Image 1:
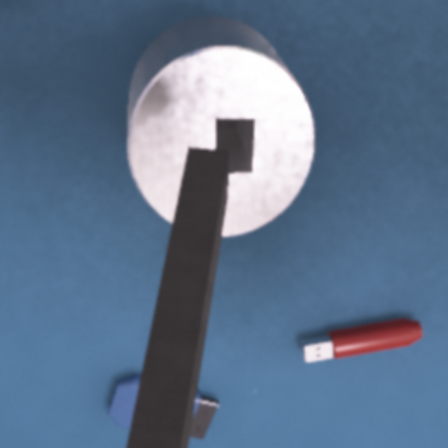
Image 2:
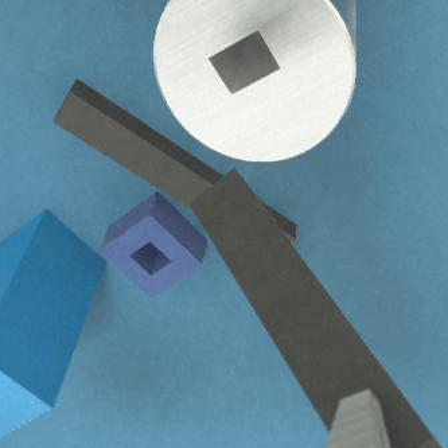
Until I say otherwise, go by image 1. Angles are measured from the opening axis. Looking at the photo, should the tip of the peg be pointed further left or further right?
It should be pointed further left.

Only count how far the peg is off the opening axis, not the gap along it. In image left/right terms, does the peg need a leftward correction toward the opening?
No

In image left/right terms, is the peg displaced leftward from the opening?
Yes

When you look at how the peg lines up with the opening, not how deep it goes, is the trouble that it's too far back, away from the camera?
No

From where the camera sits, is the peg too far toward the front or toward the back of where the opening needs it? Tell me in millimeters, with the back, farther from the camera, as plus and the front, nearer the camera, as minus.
-11.4 mm

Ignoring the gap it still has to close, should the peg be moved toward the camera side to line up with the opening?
No

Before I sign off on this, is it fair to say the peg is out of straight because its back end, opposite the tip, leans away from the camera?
Yes

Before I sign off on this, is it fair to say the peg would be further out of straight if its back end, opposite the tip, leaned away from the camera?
Yes

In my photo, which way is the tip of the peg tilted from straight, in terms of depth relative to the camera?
Toward the camera
